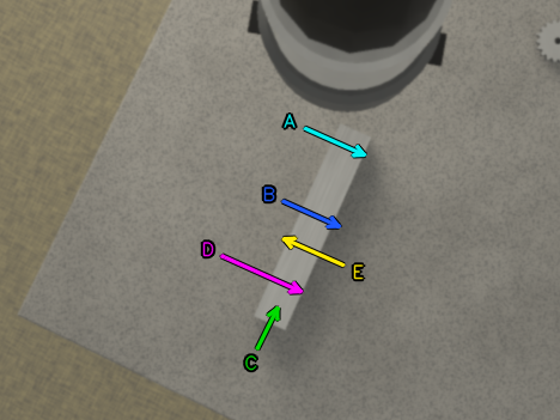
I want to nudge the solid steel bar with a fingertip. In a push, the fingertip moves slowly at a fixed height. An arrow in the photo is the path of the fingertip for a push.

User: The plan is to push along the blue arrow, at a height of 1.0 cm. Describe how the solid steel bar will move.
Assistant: It slides, and turns clockwise by about 30° (seen from above).
